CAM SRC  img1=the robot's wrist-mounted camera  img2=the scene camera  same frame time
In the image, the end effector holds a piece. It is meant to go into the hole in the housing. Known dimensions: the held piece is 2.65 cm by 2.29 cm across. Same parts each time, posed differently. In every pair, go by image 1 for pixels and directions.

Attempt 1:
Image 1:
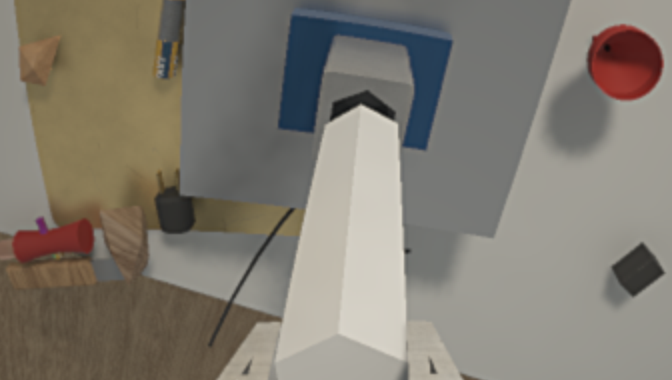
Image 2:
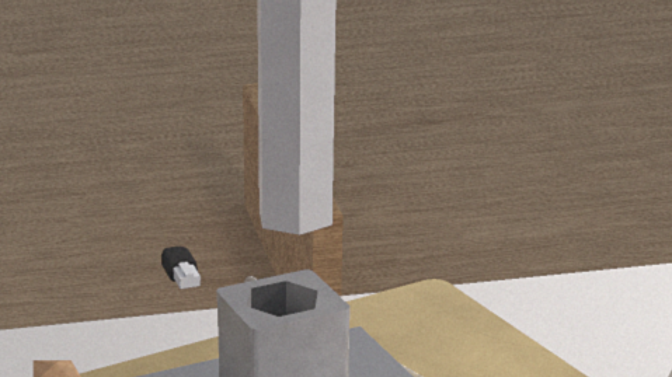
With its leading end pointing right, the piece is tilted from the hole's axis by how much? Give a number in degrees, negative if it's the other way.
1
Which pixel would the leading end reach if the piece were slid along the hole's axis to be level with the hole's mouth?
[363, 111]

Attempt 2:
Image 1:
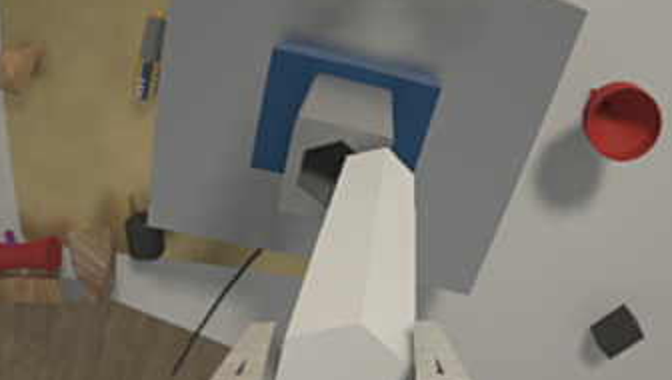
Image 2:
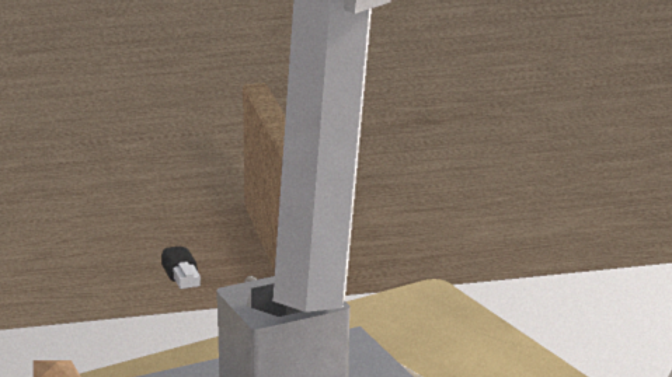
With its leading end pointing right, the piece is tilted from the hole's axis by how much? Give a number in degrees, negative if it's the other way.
3
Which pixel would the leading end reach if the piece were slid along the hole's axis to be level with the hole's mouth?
[375, 175]

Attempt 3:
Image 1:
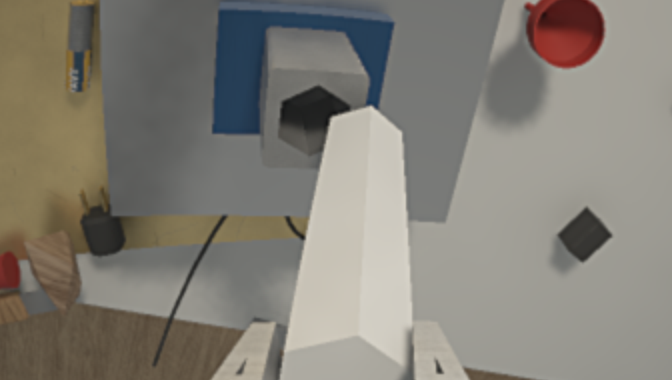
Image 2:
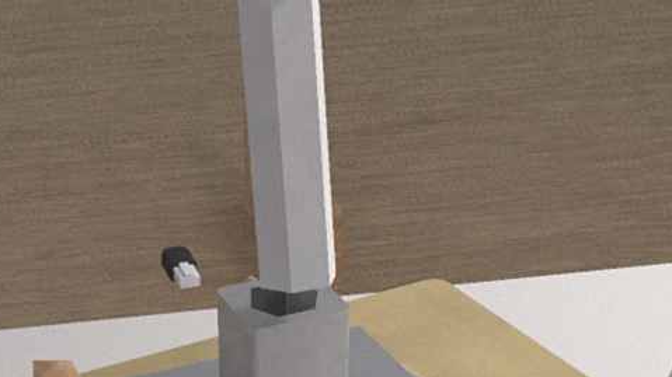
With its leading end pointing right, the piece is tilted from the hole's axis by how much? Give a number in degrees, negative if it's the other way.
10
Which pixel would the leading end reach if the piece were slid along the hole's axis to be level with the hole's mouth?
[356, 126]

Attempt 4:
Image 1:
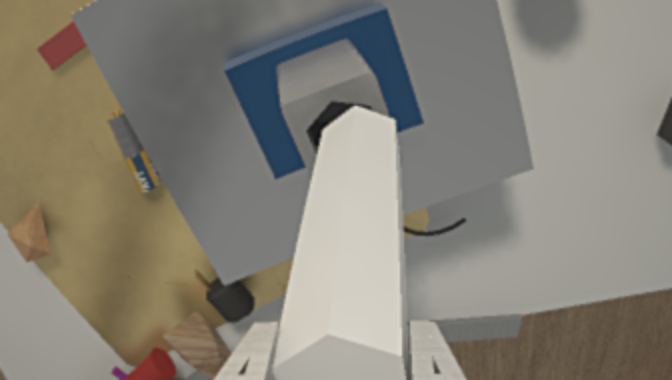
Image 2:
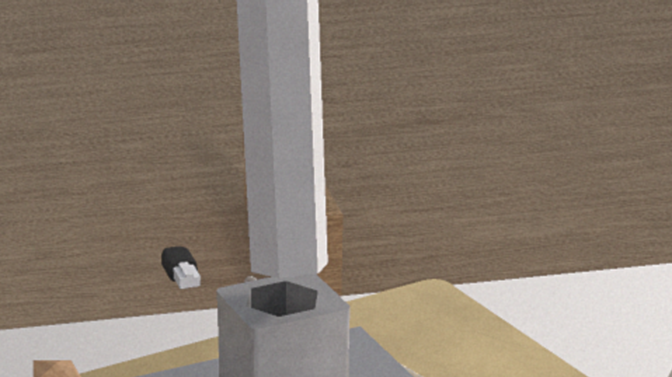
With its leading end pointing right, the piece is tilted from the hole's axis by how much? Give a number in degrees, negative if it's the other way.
11
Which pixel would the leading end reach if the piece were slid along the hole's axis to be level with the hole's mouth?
[355, 128]
